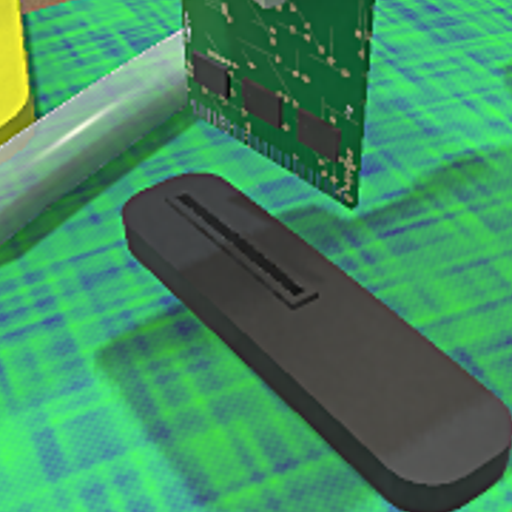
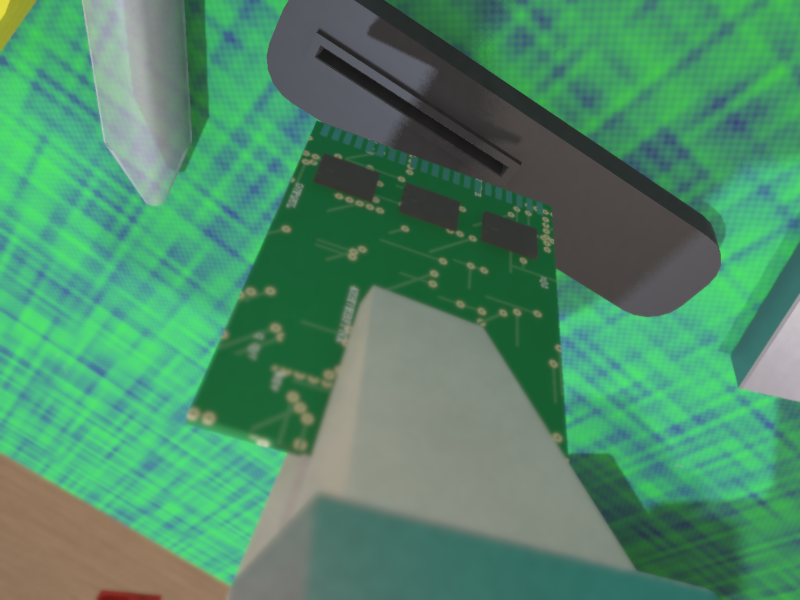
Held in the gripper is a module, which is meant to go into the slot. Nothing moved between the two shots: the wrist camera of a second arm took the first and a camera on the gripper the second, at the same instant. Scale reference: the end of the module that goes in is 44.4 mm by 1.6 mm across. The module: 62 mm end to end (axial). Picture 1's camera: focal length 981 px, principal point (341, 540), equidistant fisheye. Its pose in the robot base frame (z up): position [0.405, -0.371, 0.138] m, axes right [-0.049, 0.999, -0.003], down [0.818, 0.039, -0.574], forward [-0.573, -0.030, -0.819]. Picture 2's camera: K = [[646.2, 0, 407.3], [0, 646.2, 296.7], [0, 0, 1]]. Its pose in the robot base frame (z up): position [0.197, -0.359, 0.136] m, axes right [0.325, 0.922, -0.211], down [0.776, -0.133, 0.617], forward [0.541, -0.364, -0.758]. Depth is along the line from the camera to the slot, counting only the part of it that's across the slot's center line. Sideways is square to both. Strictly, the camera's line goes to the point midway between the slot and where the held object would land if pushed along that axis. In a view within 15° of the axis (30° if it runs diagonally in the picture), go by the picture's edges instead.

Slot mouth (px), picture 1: (236, 239)
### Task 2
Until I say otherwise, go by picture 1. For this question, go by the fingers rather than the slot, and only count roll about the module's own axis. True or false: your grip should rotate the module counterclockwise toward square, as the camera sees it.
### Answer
False
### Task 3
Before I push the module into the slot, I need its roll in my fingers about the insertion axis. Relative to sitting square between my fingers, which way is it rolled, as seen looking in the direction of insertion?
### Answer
Counterclockwise
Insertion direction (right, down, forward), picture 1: [0.00, 0.57, 0.82]
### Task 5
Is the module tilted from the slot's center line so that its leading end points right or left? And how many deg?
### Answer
2° left
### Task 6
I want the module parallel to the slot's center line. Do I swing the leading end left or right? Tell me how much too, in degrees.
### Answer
2° right
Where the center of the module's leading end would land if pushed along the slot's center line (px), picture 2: (455, 115)
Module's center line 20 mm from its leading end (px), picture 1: (268, 72)
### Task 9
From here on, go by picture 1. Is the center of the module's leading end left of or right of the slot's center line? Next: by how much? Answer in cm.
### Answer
0.78 cm right
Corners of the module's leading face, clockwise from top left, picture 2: (318, 120), (550, 205), (545, 211), (316, 128)
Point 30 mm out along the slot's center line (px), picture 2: (378, 183)
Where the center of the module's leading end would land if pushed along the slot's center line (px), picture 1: (274, 247)
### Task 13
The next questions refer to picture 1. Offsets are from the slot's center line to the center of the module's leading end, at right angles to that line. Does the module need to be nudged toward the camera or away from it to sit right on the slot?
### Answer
Away from it
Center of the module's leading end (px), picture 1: (268, 155)
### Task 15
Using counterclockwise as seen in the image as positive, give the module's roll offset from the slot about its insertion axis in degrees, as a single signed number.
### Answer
10
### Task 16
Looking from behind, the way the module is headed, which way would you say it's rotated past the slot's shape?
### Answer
Counterclockwise.
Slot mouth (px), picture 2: (414, 113)
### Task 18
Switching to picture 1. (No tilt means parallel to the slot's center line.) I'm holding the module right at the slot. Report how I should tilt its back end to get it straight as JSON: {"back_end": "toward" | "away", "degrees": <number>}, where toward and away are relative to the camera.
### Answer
{"back_end": "away", "degrees": 7}
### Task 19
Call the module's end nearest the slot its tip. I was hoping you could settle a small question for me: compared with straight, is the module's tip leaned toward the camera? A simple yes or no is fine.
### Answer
No
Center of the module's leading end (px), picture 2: (436, 167)
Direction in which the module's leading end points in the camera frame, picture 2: [0.12, -0.69, 0.71]
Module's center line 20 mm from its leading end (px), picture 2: (424, 238)
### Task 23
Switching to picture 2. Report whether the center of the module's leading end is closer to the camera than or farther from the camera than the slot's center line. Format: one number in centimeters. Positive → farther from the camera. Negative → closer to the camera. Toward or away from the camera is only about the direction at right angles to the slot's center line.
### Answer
-0.35
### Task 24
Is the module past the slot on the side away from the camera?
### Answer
No
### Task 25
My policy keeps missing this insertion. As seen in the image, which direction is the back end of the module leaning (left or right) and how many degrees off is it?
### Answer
Right, 7 degrees
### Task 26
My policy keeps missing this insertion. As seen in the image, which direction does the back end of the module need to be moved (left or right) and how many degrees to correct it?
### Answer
Left, 7 degrees
